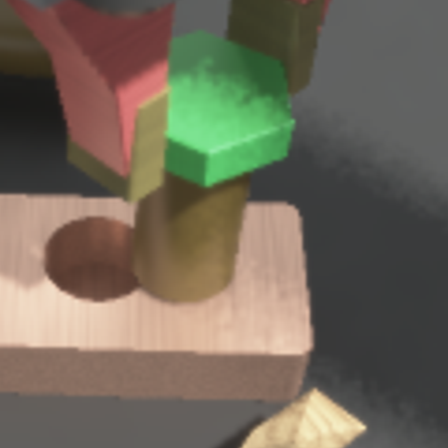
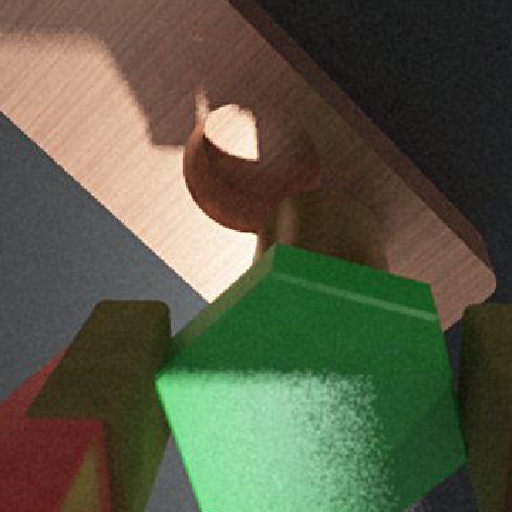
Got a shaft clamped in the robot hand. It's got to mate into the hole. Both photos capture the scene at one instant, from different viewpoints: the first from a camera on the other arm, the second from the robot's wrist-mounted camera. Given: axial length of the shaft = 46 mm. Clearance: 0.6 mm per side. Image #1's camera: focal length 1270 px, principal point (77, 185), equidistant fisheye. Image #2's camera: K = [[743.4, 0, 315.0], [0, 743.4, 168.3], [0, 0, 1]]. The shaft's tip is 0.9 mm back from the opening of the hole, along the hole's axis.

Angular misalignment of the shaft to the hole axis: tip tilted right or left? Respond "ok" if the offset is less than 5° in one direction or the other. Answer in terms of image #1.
ok
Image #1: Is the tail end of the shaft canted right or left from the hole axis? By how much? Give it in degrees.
0°
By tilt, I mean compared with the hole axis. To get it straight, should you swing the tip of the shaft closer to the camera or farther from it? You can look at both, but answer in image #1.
farther
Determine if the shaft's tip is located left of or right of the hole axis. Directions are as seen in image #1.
Right
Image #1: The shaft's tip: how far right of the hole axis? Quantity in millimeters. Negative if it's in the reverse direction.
+17.7
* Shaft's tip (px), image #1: (183, 262)
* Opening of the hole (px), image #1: (97, 258)
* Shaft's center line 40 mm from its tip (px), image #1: (201, 113)
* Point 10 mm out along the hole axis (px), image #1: (98, 226)
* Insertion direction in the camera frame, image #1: [-0.01, 0.68, 0.74]
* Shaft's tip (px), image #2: (320, 250)
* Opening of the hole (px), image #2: (251, 170)
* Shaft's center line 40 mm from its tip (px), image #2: (315, 387)
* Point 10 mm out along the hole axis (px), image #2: (240, 192)
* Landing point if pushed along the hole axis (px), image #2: (321, 248)
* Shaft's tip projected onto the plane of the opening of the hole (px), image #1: (183, 265)
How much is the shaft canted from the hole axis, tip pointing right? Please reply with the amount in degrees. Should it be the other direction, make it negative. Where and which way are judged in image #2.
-2
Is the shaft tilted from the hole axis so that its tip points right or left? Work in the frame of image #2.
Left
